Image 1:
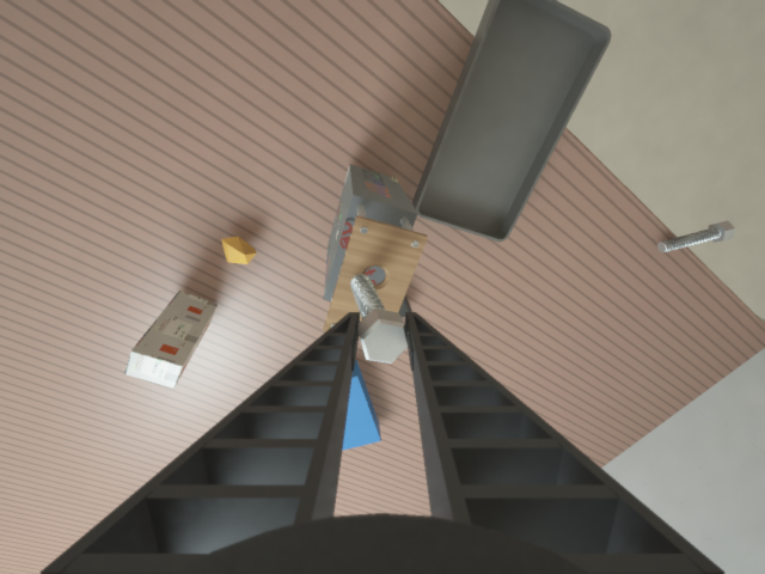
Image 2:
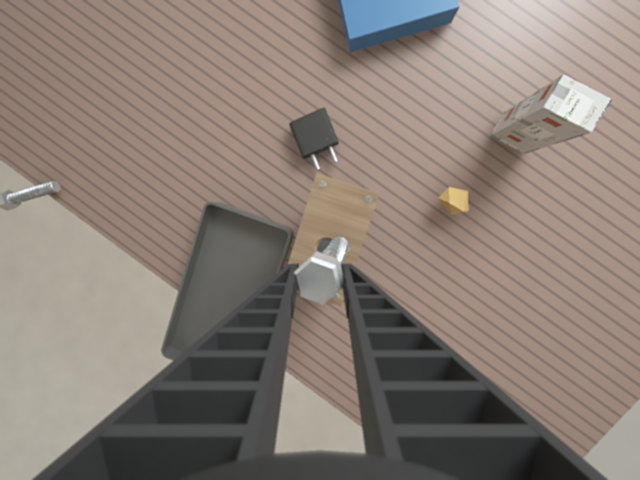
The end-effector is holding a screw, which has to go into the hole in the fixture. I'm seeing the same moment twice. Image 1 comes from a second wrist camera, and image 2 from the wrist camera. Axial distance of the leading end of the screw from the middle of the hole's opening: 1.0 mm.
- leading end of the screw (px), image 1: (360, 283)
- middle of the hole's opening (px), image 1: (375, 277)
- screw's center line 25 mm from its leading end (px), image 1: (368, 301)
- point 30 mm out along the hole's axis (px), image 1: (380, 304)
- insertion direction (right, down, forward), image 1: [-0.10, -0.47, 0.87]
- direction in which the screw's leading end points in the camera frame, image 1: [-0.20, -0.36, 0.91]
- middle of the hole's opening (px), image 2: (326, 250)
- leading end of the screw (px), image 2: (339, 246)
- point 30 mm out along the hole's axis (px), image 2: (321, 257)
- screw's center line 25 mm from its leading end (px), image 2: (333, 256)
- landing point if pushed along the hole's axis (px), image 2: (340, 246)
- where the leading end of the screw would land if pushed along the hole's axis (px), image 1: (360, 282)
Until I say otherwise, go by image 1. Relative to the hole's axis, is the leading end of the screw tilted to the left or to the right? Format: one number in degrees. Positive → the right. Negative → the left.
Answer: -7
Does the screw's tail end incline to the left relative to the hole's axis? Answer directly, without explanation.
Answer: no
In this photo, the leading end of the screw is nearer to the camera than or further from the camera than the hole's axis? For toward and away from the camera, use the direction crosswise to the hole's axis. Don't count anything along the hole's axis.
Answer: further
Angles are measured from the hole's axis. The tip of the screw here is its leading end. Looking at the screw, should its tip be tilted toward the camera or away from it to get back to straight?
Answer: toward
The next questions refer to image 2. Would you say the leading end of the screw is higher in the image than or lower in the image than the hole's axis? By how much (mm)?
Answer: 2.8 mm higher
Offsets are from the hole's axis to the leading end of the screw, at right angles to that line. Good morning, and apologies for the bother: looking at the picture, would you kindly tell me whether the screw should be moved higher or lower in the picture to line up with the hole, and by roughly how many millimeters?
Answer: Lower, by 2.8 mm
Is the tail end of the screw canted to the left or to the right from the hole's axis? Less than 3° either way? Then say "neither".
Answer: left
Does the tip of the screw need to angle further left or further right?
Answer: Further left
